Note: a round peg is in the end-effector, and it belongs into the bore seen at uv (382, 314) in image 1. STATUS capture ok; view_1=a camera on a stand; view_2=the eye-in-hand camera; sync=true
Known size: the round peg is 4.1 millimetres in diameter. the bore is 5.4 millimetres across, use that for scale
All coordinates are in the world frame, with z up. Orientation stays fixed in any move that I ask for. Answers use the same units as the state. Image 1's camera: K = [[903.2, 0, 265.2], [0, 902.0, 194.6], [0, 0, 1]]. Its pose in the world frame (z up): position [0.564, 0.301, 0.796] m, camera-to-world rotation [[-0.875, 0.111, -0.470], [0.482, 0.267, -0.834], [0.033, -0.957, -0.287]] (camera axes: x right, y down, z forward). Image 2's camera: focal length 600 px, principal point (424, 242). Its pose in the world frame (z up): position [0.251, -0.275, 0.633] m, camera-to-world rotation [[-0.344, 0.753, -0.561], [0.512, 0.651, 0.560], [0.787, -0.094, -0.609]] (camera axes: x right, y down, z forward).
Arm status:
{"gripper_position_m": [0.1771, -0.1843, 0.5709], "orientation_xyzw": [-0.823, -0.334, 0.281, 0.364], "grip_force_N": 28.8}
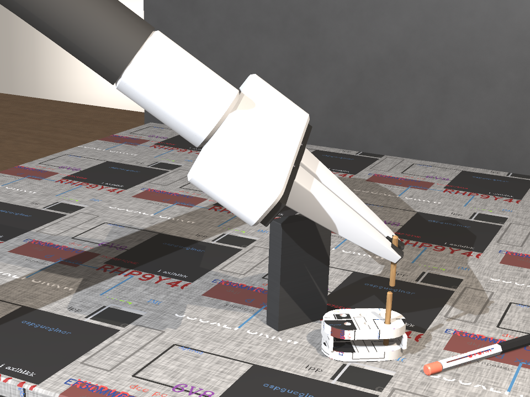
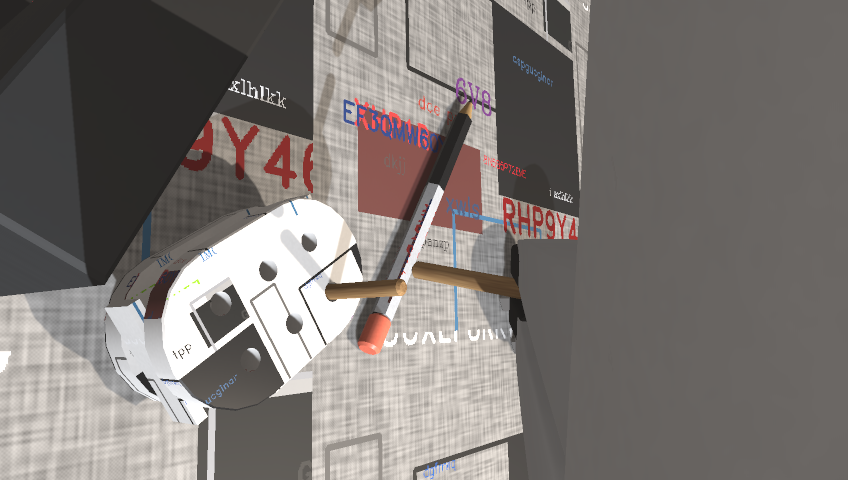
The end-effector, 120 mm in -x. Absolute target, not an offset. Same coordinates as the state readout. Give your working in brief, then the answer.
Now at [0.1771, -0.1843, 0.5709]
Move by [-0.1200, 0.0000, 0.0000]
x: 0.1771 - 0.1200 = 0.0571
y: -0.1843 + 0.0000 = -0.1843
z: 0.5709 + 0.0000 = 0.5709
Answer: [0.0571, -0.1843, 0.5709]
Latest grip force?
28.8 N
